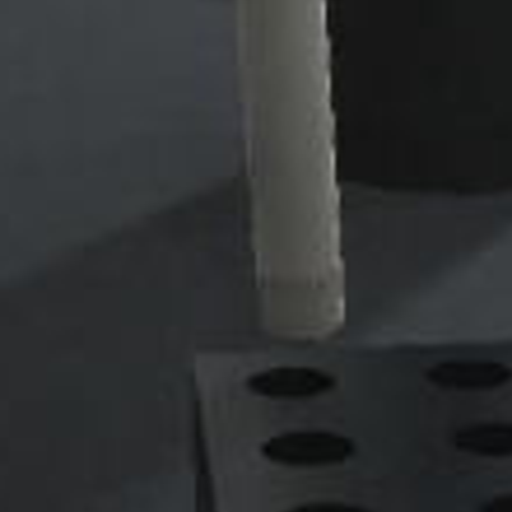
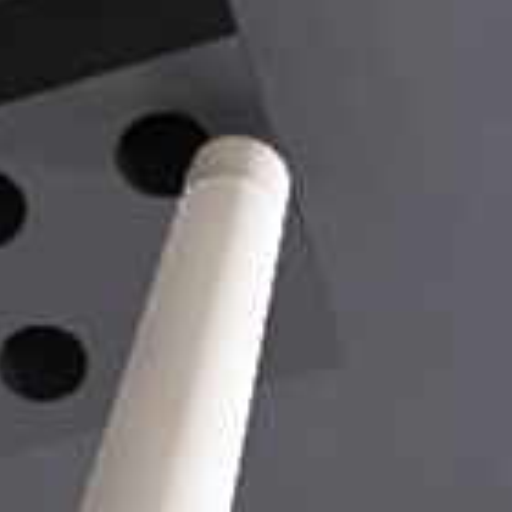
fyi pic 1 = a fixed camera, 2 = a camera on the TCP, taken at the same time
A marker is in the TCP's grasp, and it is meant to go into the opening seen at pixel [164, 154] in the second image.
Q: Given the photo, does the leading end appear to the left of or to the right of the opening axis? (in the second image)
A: Right
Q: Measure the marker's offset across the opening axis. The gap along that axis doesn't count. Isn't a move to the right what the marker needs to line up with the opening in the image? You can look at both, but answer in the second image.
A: No
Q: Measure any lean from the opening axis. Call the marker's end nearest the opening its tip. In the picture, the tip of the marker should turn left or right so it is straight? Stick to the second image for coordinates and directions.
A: left
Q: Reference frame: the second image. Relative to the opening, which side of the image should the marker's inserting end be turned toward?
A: Left
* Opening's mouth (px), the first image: [291, 382]
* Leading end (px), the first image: [302, 322]
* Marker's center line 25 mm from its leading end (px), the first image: [292, 182]
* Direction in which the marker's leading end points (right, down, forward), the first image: [0.03, 0.88, 0.48]
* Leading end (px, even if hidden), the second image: [239, 176]
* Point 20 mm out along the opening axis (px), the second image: [175, 235]
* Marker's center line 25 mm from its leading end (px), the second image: [212, 285]
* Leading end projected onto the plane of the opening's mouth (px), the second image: [234, 152]
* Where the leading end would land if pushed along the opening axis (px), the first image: [303, 361]
